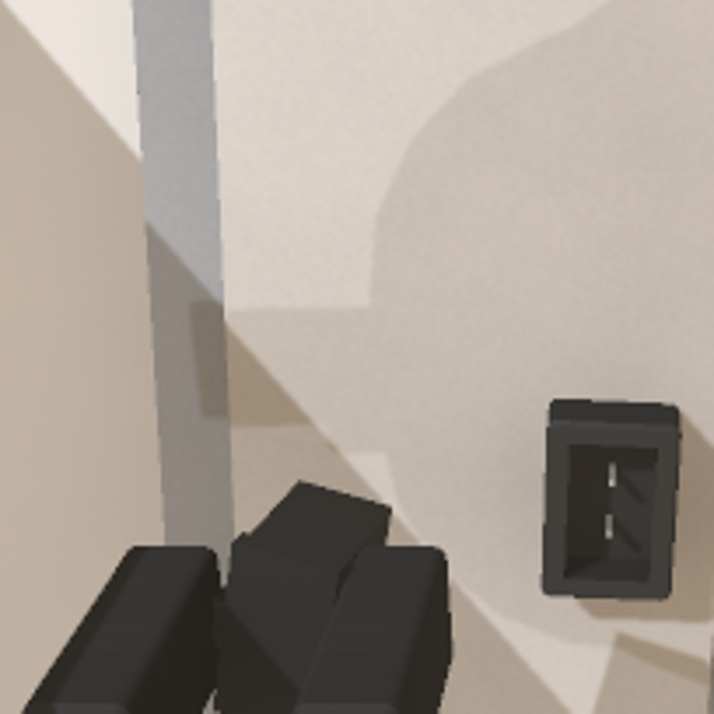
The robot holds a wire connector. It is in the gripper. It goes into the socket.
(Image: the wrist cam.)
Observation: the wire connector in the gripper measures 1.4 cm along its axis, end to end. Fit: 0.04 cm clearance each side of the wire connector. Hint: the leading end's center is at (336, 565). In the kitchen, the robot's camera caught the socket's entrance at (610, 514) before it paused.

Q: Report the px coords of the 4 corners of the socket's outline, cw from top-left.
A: (569, 443), (657, 448), (649, 582), (563, 578)
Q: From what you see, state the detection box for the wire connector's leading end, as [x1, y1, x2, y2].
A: [282, 478, 393, 648]
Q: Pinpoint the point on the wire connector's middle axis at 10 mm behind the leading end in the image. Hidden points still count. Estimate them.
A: (293, 619)
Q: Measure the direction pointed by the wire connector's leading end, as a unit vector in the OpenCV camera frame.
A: [0.18, -0.42, 0.89]
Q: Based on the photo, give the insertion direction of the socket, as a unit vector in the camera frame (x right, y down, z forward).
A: [-0.04, -0.41, 0.91]
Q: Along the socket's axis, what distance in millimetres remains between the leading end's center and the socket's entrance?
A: 29 mm
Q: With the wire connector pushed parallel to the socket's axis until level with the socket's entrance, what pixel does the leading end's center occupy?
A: (376, 441)
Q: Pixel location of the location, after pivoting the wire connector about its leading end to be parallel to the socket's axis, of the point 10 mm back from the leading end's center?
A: (319, 618)
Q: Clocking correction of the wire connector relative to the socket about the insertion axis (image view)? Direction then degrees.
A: CCW 8.8 deg
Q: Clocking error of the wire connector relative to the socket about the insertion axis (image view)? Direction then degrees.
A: CW 8.8 deg
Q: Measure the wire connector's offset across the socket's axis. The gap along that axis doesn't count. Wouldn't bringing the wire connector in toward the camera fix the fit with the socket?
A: No
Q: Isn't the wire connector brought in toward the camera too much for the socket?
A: Yes
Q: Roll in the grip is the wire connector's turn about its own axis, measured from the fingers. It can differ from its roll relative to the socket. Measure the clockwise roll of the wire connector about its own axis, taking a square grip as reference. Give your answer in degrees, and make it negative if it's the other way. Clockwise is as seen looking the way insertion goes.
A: 12.7
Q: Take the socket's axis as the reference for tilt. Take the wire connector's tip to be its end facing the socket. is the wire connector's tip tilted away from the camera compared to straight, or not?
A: no
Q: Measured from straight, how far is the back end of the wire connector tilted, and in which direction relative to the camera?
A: 3.3°, away from the camera
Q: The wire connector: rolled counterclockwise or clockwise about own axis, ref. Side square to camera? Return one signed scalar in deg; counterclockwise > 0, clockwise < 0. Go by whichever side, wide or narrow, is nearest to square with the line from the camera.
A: 25.3
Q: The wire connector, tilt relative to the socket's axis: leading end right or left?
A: right
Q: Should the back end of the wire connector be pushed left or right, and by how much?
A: Right, 12.1°
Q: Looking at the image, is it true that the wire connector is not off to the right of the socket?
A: Yes
